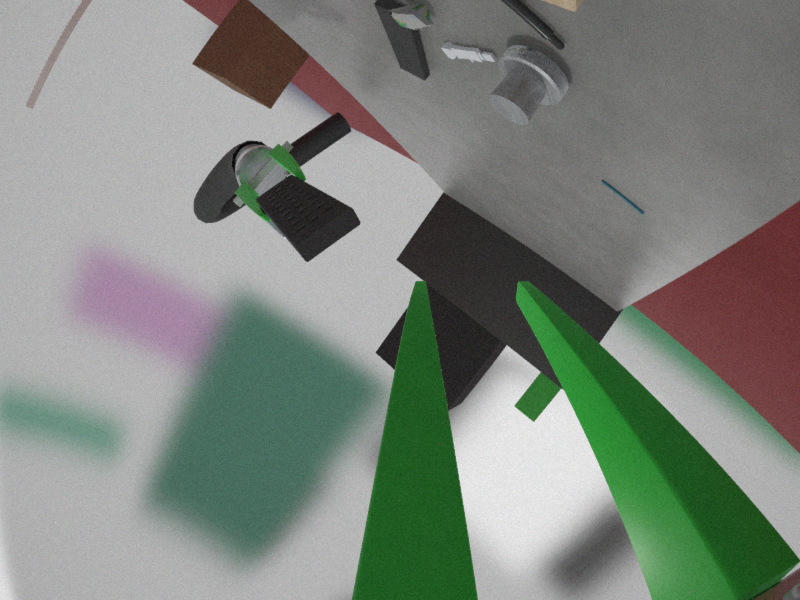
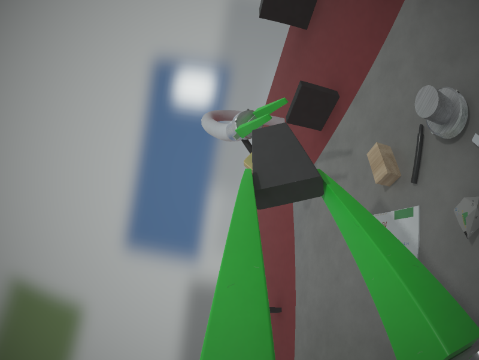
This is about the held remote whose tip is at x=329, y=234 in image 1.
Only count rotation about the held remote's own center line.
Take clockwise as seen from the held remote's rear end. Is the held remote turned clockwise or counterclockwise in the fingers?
Counterclockwise
